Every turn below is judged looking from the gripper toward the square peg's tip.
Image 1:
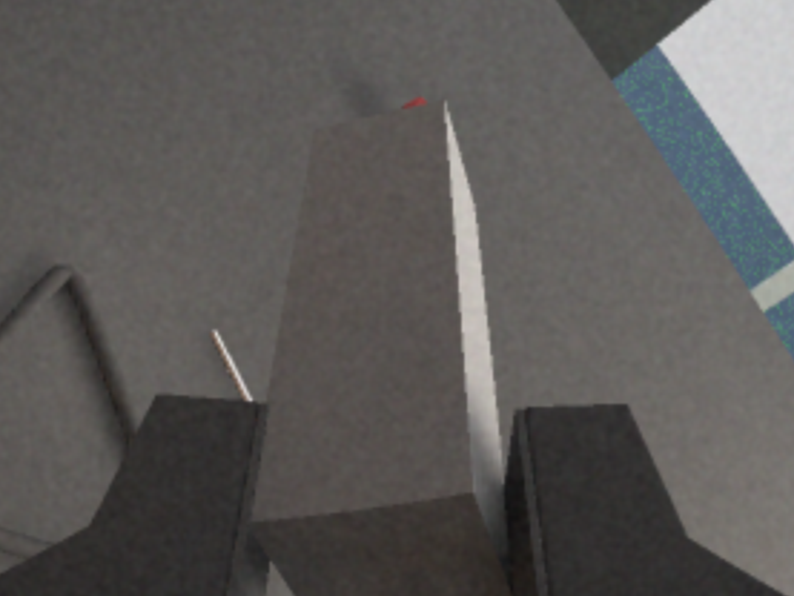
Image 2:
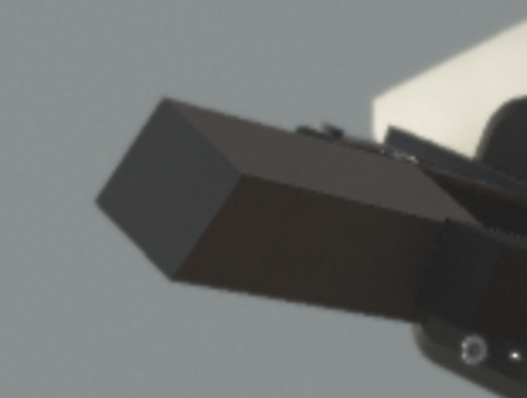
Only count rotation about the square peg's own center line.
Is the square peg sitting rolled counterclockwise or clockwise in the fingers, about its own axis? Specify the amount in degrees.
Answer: Counterclockwise, 16.1°
